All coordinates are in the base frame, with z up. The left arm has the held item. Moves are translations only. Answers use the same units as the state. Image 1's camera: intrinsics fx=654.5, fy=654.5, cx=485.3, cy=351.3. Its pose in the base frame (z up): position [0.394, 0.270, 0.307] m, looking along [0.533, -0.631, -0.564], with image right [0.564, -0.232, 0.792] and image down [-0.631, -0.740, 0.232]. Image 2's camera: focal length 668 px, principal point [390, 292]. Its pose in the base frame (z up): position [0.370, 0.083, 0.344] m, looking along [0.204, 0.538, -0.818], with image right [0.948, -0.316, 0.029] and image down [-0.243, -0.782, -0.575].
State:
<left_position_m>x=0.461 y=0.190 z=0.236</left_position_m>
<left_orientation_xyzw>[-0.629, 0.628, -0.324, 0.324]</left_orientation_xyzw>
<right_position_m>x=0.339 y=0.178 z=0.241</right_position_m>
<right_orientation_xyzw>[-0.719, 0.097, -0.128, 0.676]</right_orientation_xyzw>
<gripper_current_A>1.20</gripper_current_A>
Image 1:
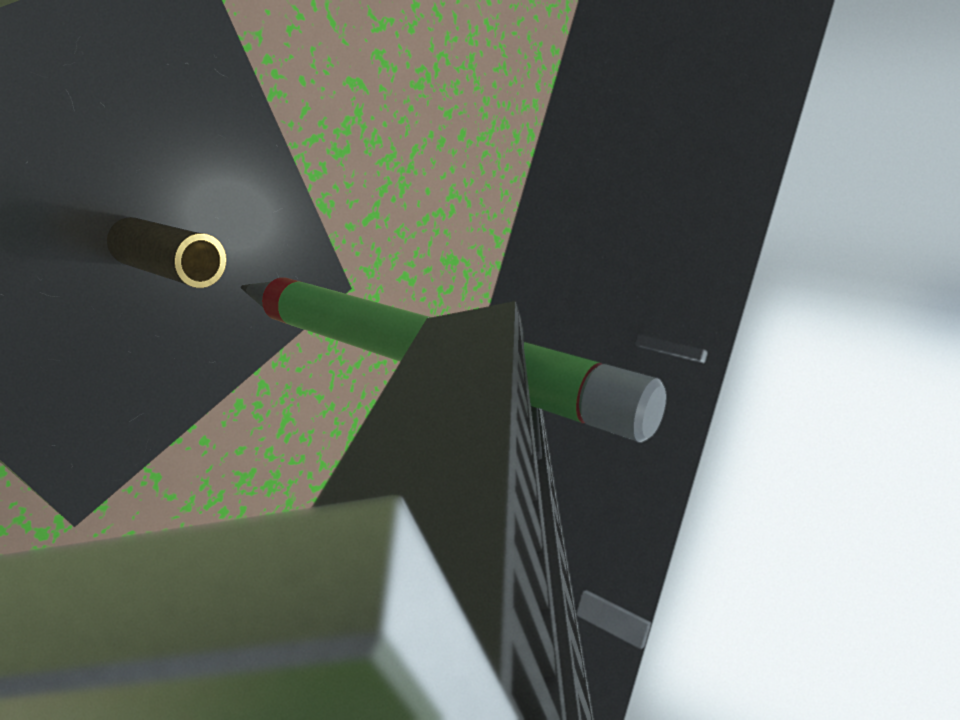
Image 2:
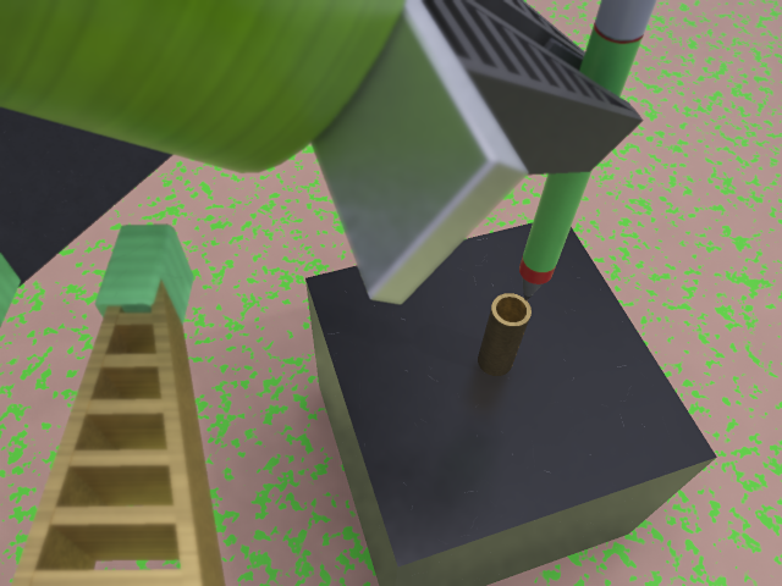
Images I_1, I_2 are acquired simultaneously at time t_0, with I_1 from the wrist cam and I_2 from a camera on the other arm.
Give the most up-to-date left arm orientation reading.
[-0.629, 0.628, -0.324, 0.324]
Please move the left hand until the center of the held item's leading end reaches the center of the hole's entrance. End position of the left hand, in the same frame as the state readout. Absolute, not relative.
x=0.461 y=0.196 z=0.222
